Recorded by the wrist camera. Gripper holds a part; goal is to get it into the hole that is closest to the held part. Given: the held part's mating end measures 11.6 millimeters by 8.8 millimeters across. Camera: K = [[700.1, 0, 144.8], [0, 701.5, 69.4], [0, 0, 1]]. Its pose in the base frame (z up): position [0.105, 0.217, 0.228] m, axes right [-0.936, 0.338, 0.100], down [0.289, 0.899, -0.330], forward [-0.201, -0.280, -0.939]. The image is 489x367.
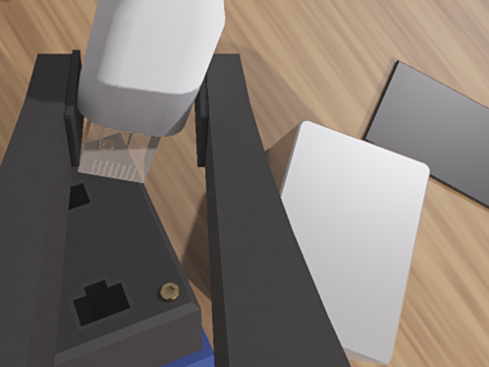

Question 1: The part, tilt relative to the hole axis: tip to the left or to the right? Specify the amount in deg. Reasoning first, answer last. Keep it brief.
Tip at (111, 164)
30 mm back along its center line: (153, 29)
If it were straight, that would be at (89, 35)
The difference has a component of 64.4 px to the right
At about 6.79 px/mm, that's 64.4 / 6.79 = 9.5 mm
Its back end leans asin(9.5 / 30) = 18° that way, so its tip points to the left
So: left, 18°
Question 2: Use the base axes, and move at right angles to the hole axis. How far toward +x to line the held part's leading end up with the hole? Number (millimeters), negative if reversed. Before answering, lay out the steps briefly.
Move to the right ≈ -7.6 mm, along [-0.99, 0.12, 0.07]
Move away from the viewer ≈ 4.4 mm, along [-0.14, -0.87, -0.47]
x: -7.6 × -0.99 + 4.4 × -0.14 = 6.9 mm
So: 6.9
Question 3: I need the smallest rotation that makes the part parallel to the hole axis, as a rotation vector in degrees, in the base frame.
[2, 16, 9]
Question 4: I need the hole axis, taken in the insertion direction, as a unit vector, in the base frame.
[0.00, 0.48, -0.88]
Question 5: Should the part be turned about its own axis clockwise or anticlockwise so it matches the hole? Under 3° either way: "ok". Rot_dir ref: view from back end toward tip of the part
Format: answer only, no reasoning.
anticlockwise
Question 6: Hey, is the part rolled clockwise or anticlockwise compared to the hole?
clockwise
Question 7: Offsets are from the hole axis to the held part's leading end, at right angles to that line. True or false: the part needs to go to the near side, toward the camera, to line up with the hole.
False
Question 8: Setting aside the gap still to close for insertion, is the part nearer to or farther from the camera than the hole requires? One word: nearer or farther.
nearer
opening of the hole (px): (101, 304)
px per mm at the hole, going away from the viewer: 4.0
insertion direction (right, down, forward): [0.07, 0.72, 0.69]
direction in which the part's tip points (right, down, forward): [-0.24, 0.75, 0.62]
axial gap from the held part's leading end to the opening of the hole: 54.7 mm
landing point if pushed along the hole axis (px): (137, 313)
